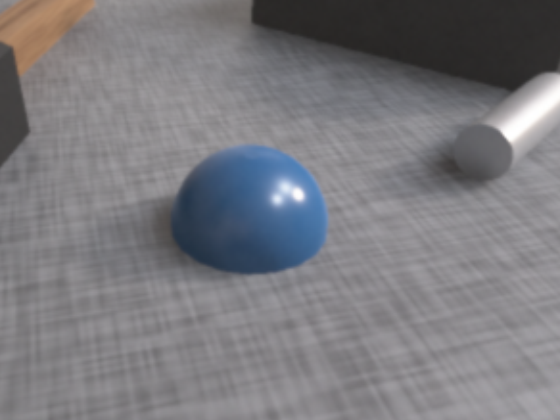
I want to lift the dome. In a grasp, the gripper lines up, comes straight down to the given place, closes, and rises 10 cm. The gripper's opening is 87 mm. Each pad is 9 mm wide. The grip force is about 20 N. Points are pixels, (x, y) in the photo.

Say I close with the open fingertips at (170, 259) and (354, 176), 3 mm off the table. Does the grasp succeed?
Yes
